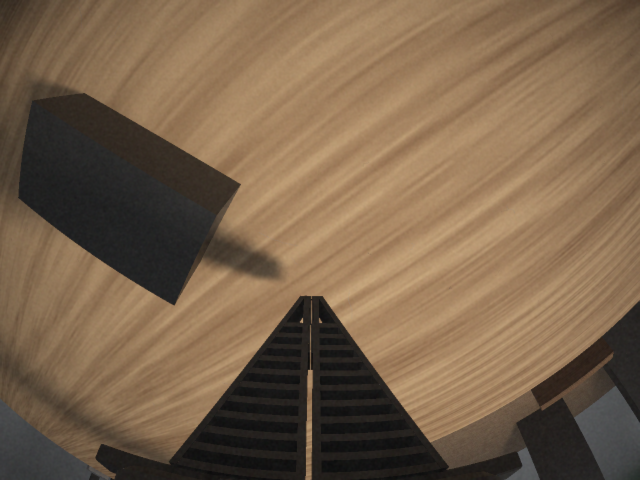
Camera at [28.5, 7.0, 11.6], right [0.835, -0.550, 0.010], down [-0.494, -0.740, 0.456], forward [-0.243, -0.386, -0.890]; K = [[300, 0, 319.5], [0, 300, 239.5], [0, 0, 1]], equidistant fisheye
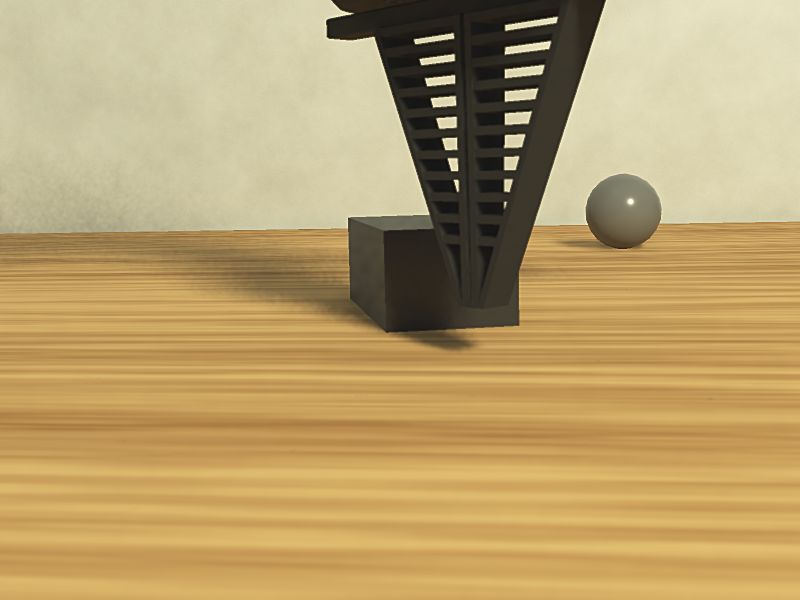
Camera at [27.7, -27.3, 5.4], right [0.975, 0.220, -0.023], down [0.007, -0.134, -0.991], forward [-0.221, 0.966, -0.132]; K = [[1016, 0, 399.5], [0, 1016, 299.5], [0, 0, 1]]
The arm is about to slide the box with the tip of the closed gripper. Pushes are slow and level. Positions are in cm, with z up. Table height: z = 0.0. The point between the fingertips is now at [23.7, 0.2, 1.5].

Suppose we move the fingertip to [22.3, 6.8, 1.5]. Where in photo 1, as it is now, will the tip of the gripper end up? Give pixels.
[184, 203]

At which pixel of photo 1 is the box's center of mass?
[116, 188]

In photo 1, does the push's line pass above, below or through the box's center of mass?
Above it

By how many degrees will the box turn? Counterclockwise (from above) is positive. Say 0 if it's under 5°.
8
